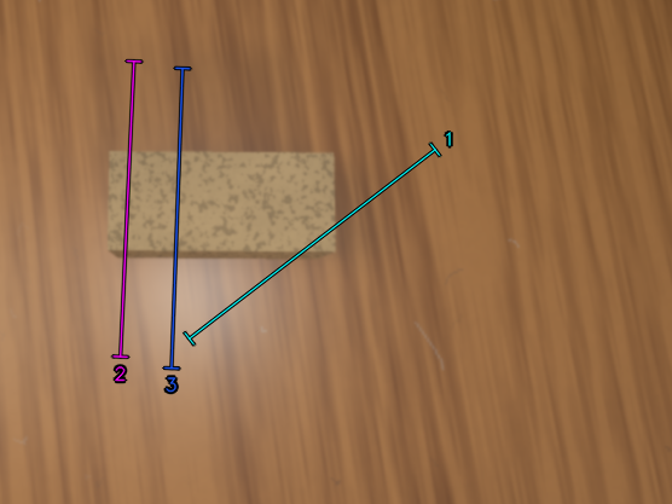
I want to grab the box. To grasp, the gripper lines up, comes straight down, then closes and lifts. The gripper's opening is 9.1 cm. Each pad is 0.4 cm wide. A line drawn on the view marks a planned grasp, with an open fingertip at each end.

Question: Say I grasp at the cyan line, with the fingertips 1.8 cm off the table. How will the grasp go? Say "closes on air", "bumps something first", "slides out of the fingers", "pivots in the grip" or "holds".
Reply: slides out of the fingers
